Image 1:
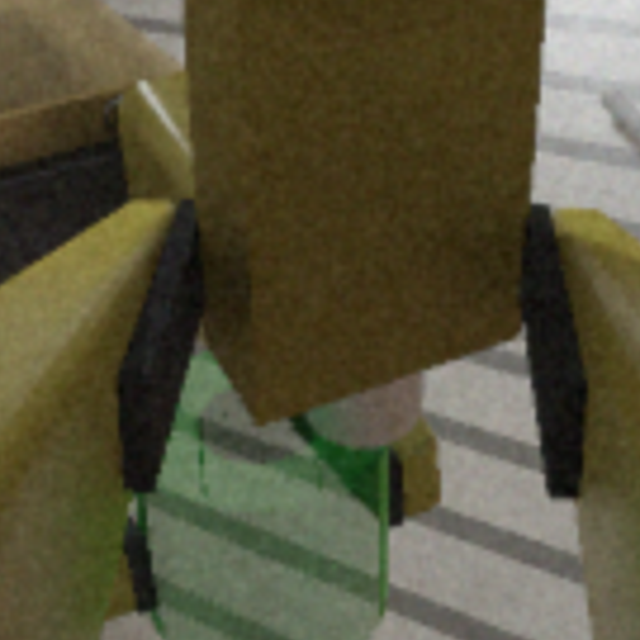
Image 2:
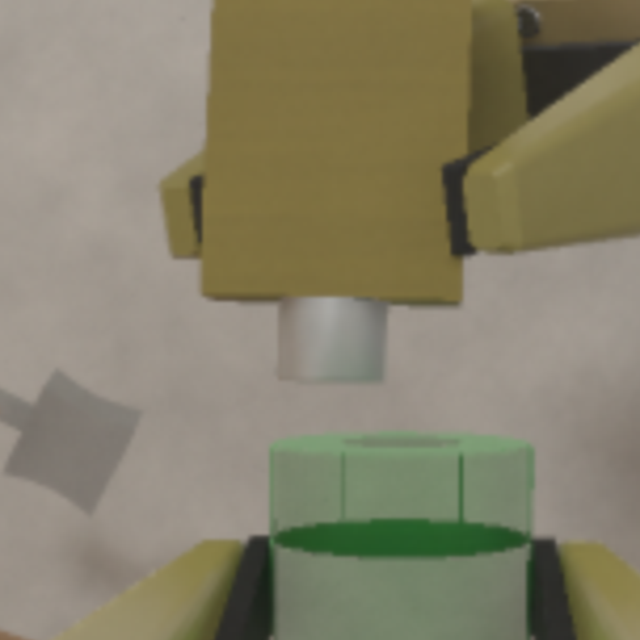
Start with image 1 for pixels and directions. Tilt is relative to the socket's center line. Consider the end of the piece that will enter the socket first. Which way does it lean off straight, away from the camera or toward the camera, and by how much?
Away from the camera, 4°
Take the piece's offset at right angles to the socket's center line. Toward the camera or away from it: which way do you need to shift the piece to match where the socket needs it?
Away
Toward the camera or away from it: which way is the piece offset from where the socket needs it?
Toward
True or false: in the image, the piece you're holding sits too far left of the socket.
False
